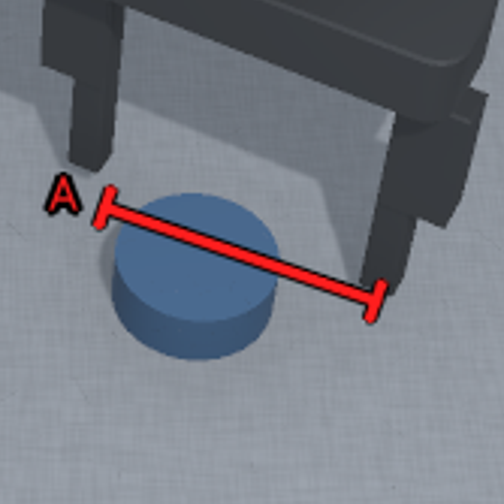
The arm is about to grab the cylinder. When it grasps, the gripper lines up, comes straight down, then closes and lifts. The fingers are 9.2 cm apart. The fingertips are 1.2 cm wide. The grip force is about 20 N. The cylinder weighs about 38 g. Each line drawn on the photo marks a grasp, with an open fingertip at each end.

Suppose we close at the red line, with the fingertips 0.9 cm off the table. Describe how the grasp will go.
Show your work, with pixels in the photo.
Open fingertips: (104, 207) and (375, 301)
Way in: clear.
The fingers overlap it by 1.1 cm from their tips.
They meet a corner or a slope.
That's too steep for friction to hold.
Answer: It slips out of the fingers as they lift.
